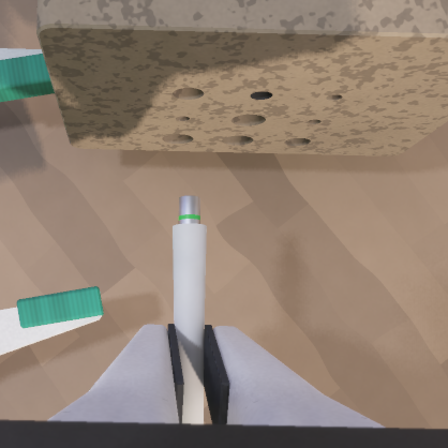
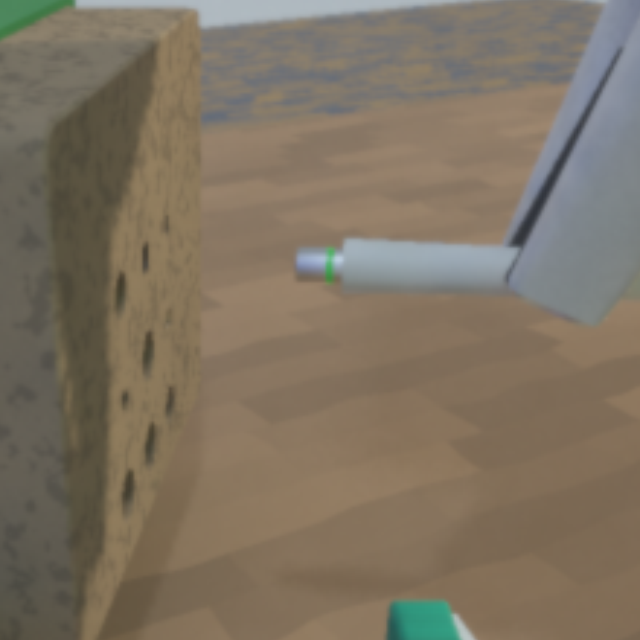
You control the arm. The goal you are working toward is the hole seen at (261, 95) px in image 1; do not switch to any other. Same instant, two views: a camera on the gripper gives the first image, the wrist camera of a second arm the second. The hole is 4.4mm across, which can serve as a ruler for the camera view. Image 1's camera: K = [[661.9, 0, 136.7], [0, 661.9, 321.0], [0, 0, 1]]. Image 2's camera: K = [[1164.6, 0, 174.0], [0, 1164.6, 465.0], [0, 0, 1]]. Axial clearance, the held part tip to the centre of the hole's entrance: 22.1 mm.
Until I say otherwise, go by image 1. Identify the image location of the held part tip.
(189, 197)
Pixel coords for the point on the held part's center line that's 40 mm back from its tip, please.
(188, 408)
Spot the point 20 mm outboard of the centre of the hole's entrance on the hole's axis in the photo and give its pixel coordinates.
(259, 195)
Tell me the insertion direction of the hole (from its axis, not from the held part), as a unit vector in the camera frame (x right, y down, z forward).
[0.02, -1.00, 0.03]
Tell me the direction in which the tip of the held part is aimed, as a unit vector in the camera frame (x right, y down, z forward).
[0.01, -1.00, 0.05]
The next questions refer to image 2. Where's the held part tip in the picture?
(297, 264)
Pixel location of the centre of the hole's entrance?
(145, 257)
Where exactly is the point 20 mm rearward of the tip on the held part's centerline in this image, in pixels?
(467, 270)
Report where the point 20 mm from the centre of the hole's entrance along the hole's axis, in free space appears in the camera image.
(291, 265)
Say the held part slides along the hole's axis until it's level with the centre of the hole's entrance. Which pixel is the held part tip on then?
(119, 255)
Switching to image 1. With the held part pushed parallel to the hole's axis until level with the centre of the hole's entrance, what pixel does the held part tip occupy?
(191, 83)
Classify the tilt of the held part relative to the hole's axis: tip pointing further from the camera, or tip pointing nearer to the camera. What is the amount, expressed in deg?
further, 1 degree
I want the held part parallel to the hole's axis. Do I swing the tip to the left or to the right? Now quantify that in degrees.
right, 1 degree
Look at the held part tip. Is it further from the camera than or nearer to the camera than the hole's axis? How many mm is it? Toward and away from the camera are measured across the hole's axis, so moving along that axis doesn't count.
nearer, 7.1 mm
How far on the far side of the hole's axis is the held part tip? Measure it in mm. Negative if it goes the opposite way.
-7.1
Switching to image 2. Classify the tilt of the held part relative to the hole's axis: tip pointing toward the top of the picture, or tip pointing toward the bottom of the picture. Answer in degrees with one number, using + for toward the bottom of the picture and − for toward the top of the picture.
+1
